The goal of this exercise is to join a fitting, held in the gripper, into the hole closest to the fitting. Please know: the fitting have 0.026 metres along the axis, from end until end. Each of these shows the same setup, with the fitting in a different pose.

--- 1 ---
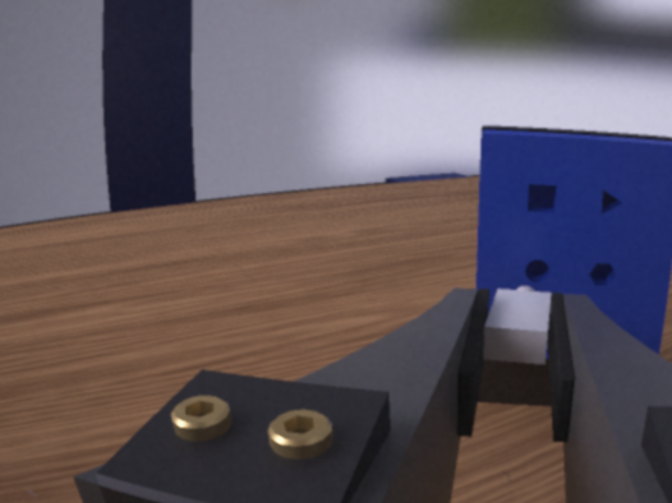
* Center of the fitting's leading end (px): [525, 296]
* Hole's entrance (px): [537, 271]
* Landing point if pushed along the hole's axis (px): [525, 280]
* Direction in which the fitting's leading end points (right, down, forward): [0.13, -0.26, 0.96]

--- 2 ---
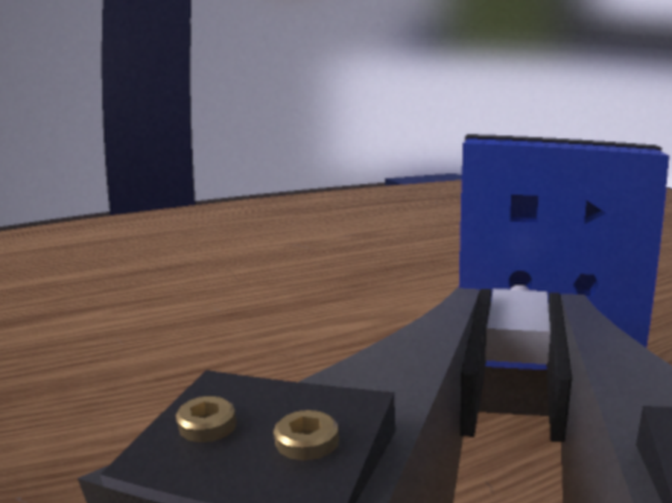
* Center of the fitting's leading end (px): [519, 295]
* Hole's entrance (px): [520, 281]
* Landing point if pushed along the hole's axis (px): [520, 281]
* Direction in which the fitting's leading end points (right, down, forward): [0.06, -0.27, 0.96]
